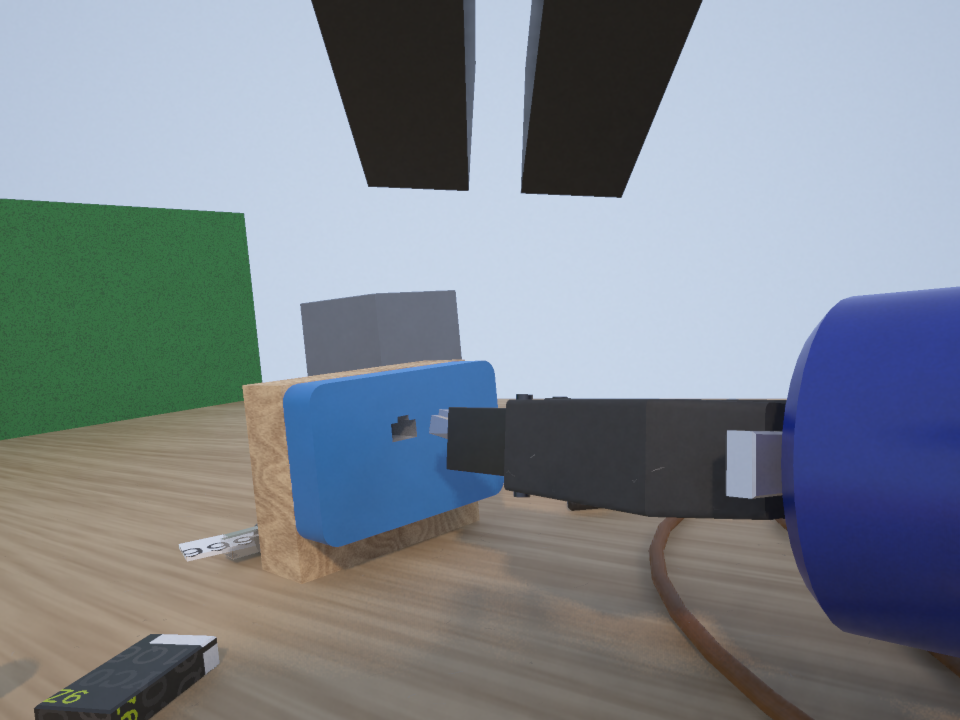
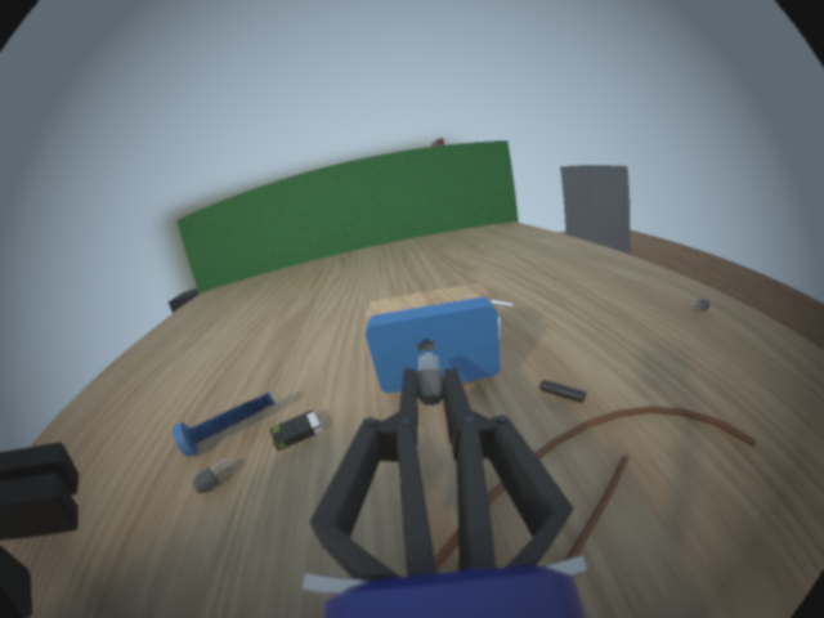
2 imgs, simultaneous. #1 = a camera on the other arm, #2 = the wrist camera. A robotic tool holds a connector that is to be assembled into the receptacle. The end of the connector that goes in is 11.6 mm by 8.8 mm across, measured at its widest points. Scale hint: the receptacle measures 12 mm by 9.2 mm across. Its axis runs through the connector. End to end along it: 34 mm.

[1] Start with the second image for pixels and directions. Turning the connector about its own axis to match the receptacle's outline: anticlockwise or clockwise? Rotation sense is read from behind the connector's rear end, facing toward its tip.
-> anticlockwise
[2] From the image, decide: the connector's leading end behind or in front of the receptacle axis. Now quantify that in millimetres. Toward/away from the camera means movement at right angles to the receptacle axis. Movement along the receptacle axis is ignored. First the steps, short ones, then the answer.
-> The second image: tip at x=428, y=359, receptacle at x=426, y=346
The first image: tip at x=442, y=424, receptacle at x=404, y=430
Let g be the gap along the axis, d the offset away from the second image's camera, and s the offset to the right in the second image
s ≈ 0.1 mm
In the second image it looks 8.2 mm out along the axis: 0.5 g + 0.87 d = 8.2
In the first image it looks -3.3 mm across the axis (down is positive): 0.98 d - 0.18 s = -3.3
Solving: g = 22.2 mm, d = -3.3 mm
Final answer: in front, 3.3 mm
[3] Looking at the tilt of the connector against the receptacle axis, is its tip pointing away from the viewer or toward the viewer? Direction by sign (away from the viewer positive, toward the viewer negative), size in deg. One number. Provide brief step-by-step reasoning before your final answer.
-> Tip at x=428, y=359
30 mm back along its center line: x=430, y=394
If it were straight, that would be at x=431, y=388
The difference has a component of 6.4 px away from the viewer
At about 1.43 px/mm, that's 6.4 / 1.43 = 4.5 mm
Its rear end leans asin(4.5 / 30) = 9° that way, so its tip points toward the viewer
Final answer: -9
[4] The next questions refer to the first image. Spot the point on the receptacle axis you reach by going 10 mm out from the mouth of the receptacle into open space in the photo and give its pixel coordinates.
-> x=420, y=431
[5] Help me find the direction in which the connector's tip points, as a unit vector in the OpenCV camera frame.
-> [-0.68, -0.13, 0.72]
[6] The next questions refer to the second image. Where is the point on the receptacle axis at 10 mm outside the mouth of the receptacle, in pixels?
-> x=427, y=353
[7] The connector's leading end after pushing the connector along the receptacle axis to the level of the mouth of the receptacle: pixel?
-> x=425, y=342
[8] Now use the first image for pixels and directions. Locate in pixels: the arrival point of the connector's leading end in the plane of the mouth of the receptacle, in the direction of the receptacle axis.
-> x=403, y=421
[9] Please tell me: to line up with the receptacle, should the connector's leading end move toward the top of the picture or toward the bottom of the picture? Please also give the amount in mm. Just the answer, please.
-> down, 3.3 mm
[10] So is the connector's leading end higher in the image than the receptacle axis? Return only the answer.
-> yes
